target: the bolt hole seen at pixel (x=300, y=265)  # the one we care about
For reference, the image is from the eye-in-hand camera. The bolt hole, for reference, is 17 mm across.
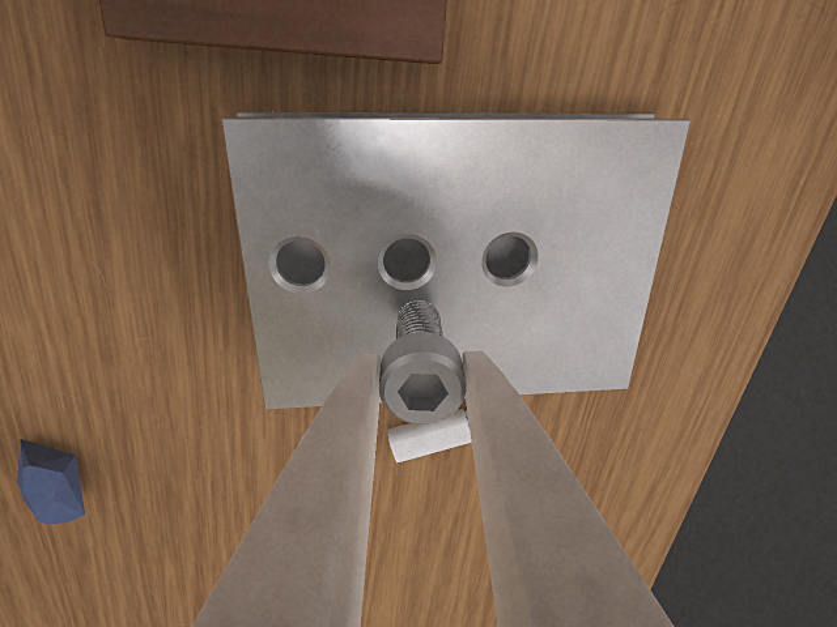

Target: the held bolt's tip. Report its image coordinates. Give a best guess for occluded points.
[418, 318]
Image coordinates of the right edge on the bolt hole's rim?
[324, 265]
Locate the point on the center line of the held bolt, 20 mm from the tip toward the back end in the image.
[420, 346]
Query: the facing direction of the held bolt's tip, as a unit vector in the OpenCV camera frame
[-0.03, -0.44, 0.90]
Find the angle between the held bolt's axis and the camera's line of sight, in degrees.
27
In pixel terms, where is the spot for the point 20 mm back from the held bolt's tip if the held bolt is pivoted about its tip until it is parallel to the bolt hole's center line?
[425, 345]
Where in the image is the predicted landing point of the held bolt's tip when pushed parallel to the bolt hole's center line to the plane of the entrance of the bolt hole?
[416, 312]
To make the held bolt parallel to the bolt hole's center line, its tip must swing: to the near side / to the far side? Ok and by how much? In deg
1° to the far side
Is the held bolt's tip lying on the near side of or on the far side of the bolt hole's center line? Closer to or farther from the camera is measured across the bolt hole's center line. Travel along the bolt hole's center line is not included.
Far side
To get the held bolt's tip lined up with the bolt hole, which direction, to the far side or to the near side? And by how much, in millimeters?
19 mm to the near side
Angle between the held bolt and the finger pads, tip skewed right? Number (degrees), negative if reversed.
-1
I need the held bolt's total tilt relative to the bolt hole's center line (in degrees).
5
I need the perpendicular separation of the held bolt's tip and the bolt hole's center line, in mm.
45
